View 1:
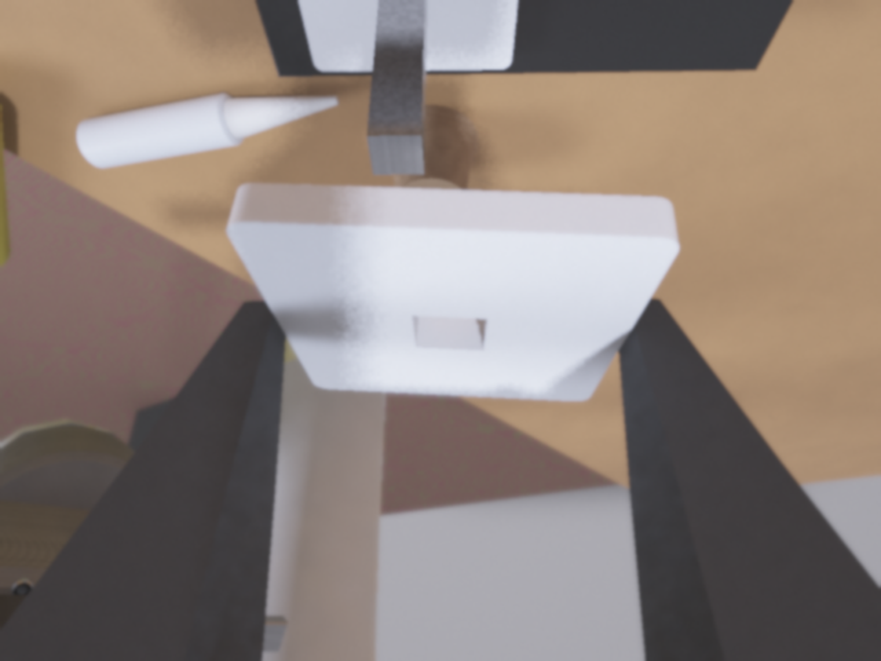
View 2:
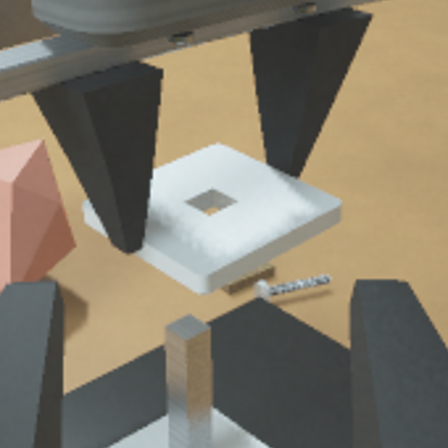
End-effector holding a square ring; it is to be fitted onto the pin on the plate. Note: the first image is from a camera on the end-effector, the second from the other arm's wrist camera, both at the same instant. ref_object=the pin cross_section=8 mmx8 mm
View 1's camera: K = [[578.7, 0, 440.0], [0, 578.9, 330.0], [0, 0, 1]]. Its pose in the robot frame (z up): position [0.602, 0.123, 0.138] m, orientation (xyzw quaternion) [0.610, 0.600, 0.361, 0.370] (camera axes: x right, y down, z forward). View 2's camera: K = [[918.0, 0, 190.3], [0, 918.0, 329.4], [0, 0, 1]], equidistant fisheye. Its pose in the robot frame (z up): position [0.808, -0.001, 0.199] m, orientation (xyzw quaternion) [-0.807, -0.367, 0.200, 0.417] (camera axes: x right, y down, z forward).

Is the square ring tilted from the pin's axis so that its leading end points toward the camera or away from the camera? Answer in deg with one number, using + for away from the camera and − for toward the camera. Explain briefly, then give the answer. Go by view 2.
Leading end at (211, 220)
10 mm back along its center line: (210, 182)
If it were straight, that would be at (211, 181)
The difference has a component of 0.9 px toward the camera
At about 1.92 px/mm, that's 0.9 / 1.92 = 0.5 mm
Its rear end leans asin(0.5 / 10) = 3° that way, so its leading end points away from the camera
Answer: 3
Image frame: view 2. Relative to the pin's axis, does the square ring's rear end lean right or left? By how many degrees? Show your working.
Leading end at (211, 220)
10 mm back along its center line: (210, 182)
If it were straight, that would be at (211, 181)
The difference has a component of 1.5 px left
At about 4.43 px/mm, that's 1.5 / 4.43 = 0.3 mm
Its rear end leans asin(0.3 / 10) = 2° that way, so its leading end points right
Answer: 2 deg left
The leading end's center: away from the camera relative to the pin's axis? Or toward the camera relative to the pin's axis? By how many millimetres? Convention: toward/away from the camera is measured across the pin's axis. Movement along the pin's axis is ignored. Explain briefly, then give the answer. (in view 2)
View 2: leading end at (211, 220), pin at (187, 326)
View 1: leading end at (451, 299), pin at (396, 155)
Let g be the gap along the axis, d the offset away from view 2's camera, and s the offset to the right in view 2
s ≈ 6.0 mm
In view 2 it looks 24.4 mm out along the axis: 0.82 g + 0.57 d - 0.01 s = 24.4
In view 1 it looks 17.4 mm out along the axis: 0.72 g - 0.58 d + 0.39 s = 17.4
Solving: g = 25.7 mm, d = 5.9 mm
Answer: 5.9 mm away
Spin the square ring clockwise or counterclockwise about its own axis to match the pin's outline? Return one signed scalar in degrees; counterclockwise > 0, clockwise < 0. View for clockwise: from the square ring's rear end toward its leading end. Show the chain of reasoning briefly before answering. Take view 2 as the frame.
Across its leading end, its midline runs from (137, 257) to (278, 188)
Matched to the pin, that would run from (137, 257) to (278, 188)
So it's rolled about 0°
Answer: 0
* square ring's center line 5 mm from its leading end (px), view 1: (449, 333)
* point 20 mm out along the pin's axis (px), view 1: (390, 265)
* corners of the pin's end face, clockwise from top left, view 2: (164, 325), (189, 313), (211, 327), (185, 340)
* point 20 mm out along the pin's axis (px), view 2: (186, 255)
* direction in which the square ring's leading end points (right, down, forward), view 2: [0.05, 0.79, 0.61]
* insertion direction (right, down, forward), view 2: [0.02, 0.82, 0.57]
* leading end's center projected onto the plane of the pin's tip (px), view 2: (212, 313)
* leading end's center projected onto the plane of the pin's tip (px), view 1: (450, 153)
